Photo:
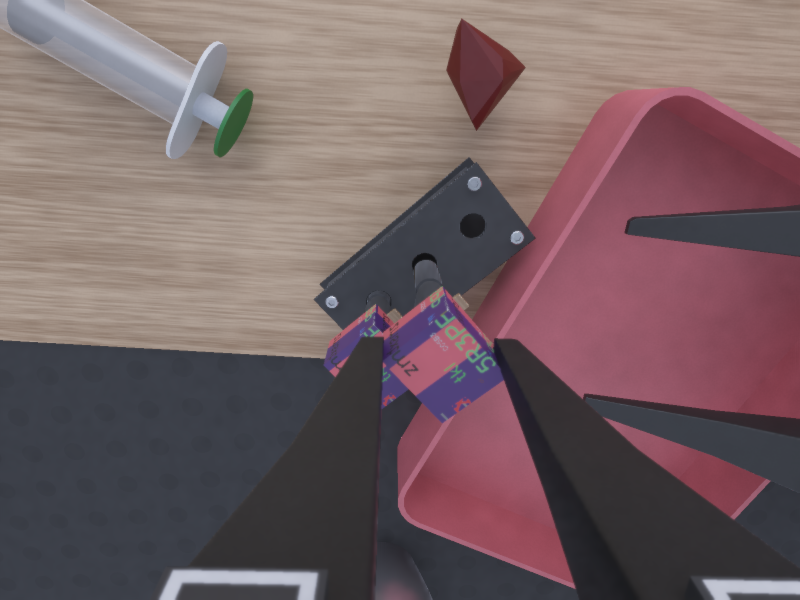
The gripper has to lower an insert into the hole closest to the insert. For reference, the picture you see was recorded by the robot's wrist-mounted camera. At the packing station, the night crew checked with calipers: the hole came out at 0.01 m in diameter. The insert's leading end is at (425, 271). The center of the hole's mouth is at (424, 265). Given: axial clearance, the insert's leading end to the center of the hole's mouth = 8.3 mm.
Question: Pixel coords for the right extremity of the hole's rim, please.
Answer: (436, 262)
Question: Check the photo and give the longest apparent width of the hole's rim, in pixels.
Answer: 25 px
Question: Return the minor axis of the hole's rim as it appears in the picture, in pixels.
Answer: 24 px
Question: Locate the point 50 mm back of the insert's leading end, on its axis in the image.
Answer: (436, 323)
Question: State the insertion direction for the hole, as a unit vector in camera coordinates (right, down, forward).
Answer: [0.01, -0.36, 0.93]
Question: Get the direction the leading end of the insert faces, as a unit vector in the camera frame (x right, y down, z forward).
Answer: [0.01, -0.36, 0.93]
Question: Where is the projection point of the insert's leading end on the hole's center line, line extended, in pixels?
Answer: (425, 271)
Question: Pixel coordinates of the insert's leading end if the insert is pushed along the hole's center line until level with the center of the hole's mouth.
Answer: (424, 265)
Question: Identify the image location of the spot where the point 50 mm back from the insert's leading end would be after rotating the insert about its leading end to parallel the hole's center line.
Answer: (436, 323)
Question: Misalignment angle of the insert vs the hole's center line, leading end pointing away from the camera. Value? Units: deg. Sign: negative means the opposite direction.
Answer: 0
